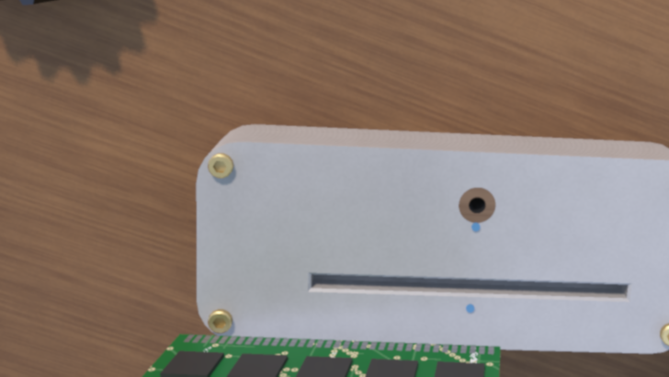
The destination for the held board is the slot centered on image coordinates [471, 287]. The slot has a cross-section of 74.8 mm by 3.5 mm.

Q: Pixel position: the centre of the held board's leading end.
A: (337, 343)
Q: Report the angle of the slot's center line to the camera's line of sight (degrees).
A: 24 deg
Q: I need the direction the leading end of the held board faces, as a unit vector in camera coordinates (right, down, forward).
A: [0.09, -0.20, 0.98]
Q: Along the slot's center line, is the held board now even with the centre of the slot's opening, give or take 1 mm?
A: No
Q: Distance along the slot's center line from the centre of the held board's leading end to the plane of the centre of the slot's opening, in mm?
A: 8.8 mm
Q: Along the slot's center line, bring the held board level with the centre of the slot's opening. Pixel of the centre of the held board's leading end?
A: (340, 325)
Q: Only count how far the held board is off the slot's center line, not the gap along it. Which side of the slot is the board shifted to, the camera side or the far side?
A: The far side, 8.5 mm.
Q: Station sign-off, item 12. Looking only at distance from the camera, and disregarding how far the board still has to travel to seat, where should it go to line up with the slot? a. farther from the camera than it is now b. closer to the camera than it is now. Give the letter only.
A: b
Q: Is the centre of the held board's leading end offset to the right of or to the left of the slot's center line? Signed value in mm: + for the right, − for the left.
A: -30.9
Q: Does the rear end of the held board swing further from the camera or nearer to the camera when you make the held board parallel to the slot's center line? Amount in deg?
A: Further, 1 deg
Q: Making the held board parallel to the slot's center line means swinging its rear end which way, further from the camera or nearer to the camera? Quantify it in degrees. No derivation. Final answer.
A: Further, 1 deg
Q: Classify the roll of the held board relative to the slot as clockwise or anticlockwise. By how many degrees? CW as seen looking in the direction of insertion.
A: Anticlockwise, 4 deg
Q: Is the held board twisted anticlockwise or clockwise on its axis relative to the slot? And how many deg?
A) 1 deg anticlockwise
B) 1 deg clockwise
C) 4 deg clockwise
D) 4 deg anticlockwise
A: D
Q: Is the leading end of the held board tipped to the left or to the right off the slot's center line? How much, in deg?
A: Right, 8 deg
